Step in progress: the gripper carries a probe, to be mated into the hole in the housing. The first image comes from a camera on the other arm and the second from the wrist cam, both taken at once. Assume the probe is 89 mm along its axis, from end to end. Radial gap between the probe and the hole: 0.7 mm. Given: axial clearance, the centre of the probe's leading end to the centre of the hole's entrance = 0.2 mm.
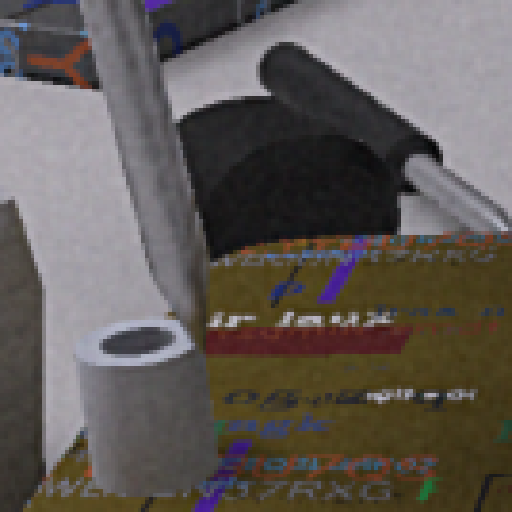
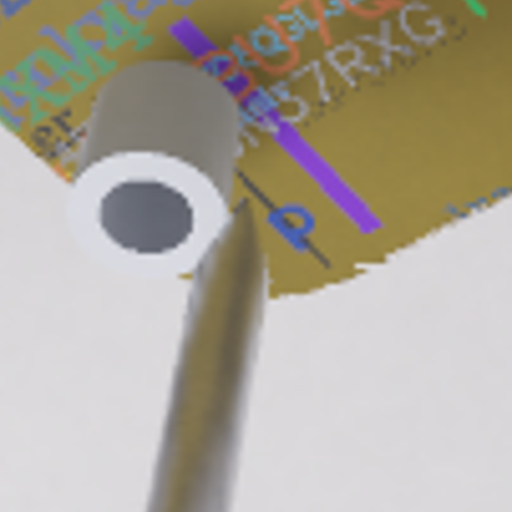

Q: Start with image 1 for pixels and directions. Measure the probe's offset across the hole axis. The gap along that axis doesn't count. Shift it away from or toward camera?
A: Away

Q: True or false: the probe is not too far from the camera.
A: True

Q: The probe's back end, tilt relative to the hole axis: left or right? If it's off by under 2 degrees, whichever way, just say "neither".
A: Left

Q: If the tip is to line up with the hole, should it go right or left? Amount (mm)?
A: Left, 4.8 mm

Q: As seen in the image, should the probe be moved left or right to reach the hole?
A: Left
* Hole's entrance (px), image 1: (137, 341)
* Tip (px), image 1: (202, 351)
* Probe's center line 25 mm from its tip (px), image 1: (122, 42)
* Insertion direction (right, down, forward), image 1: [0.16, 0.94, 0.29]
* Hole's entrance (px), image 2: (146, 217)
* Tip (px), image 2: (246, 201)
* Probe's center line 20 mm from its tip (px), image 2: (199, 450)
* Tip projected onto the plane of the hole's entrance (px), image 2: (246, 199)
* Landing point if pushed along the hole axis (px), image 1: (202, 353)
